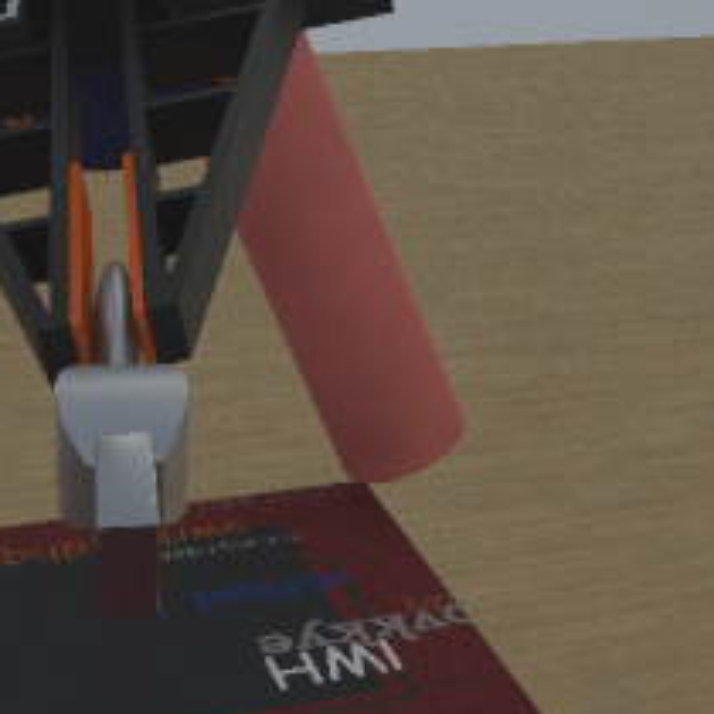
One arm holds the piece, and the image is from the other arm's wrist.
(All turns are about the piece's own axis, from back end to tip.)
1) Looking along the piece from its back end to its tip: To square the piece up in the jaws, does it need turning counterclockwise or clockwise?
Clockwise
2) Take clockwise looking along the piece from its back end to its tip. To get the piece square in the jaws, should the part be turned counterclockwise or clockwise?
Clockwise
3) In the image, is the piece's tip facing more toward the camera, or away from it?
Toward
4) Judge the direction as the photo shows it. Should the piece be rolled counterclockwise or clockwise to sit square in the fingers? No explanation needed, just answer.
Counterclockwise
